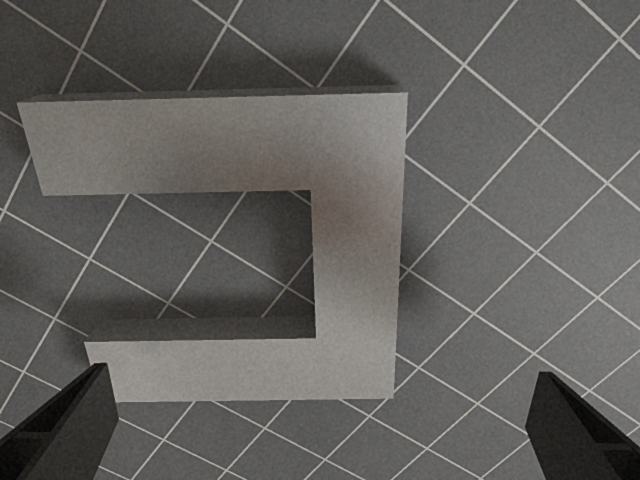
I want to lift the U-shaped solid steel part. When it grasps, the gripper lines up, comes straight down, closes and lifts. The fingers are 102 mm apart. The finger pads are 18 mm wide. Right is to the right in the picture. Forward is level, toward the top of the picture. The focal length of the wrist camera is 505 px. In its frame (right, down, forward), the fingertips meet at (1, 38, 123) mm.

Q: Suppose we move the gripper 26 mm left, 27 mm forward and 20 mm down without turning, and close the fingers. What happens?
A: It's held firmly, and lifts cleanly.

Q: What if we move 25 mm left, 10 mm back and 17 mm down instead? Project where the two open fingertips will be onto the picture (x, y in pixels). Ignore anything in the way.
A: (54, 375) and (414, 382)

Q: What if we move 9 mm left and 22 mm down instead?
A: (111, 336) and (470, 343)

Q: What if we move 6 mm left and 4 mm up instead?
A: (79, 404) and (511, 413)

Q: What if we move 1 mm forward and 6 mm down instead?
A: (122, 371) and (522, 379)
